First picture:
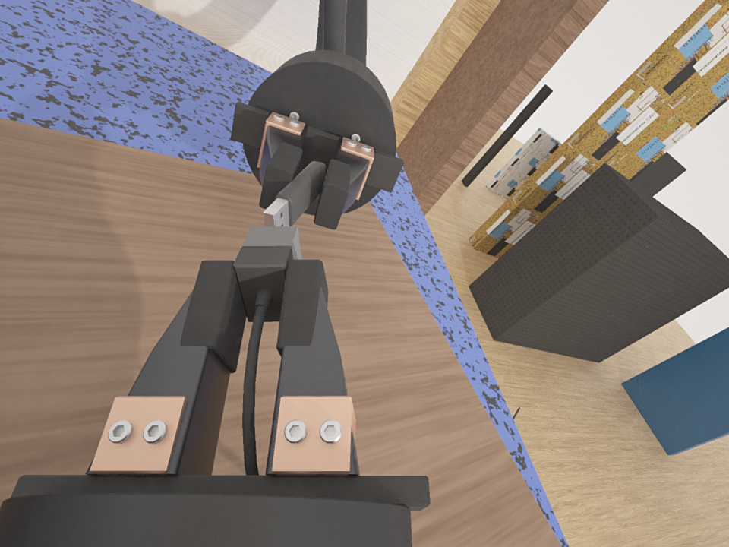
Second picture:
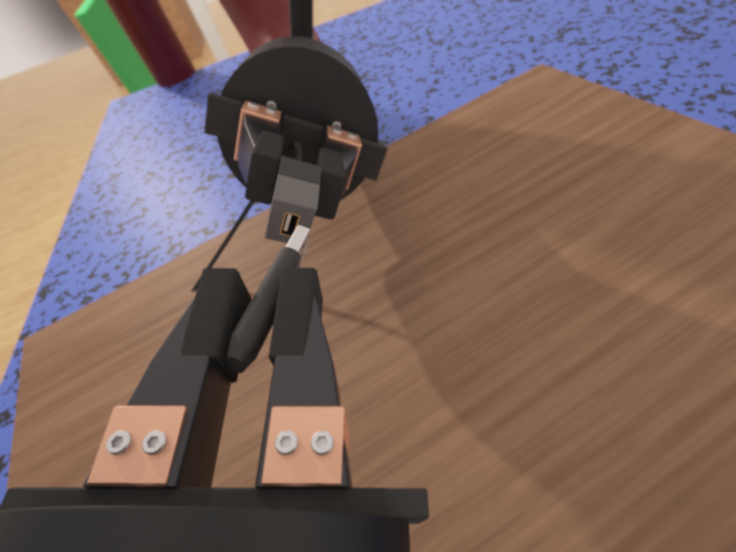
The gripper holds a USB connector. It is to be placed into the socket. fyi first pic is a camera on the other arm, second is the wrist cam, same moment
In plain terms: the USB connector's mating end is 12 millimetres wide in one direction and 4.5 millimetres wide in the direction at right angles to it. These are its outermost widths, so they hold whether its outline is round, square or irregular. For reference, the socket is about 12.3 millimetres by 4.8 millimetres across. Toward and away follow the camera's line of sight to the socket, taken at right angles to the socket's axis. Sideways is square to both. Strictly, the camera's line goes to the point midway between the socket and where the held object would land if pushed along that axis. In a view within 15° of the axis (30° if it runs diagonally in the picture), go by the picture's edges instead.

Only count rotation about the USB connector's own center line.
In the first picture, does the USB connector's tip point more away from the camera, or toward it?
toward
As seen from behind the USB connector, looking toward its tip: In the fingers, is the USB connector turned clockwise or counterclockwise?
clockwise
